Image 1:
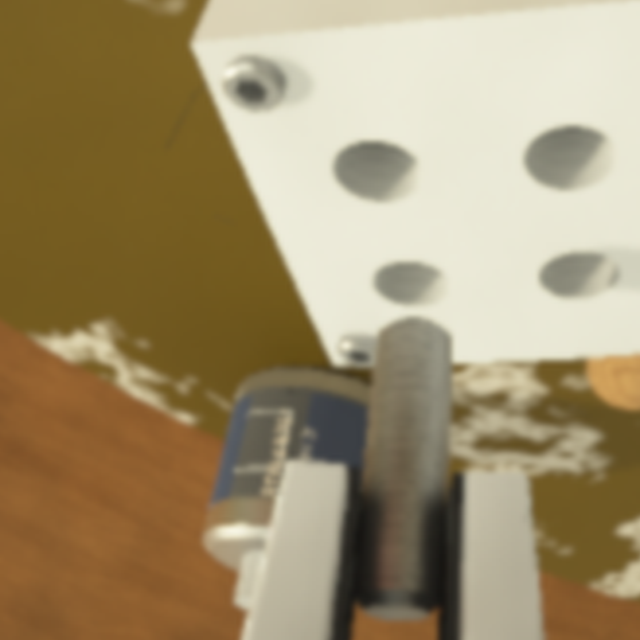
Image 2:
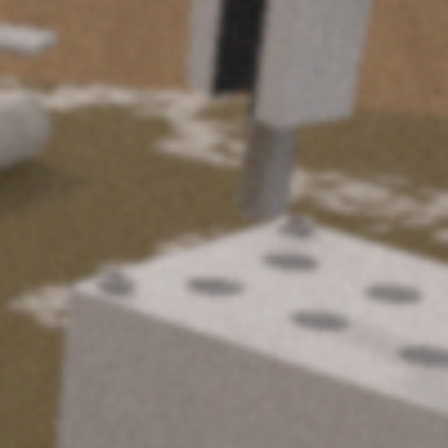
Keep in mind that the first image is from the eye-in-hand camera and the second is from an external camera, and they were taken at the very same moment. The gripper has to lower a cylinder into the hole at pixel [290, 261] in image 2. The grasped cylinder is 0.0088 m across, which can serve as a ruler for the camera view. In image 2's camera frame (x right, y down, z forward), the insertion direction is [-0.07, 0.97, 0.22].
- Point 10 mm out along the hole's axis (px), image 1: [365, 241]
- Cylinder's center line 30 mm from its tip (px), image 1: [398, 581]
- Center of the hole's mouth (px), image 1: [377, 172]
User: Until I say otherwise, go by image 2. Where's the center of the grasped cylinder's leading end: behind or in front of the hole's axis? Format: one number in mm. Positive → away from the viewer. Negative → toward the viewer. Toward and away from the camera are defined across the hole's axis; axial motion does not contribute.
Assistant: -13.3
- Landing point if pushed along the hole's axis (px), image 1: [424, 248]
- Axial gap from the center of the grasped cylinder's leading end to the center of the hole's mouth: 12.1 mm
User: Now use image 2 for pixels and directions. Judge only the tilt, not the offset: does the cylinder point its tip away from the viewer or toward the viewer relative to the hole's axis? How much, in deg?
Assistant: Away, 1.9 degrees
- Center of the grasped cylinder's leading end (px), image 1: [415, 330]
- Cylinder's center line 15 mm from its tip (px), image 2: [272, 130]
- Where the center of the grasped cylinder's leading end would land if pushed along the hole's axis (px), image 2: [256, 282]
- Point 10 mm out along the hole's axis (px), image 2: [295, 206]
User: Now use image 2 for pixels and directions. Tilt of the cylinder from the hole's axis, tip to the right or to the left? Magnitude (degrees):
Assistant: Left, 1.6 degrees
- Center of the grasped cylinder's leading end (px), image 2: [262, 214]
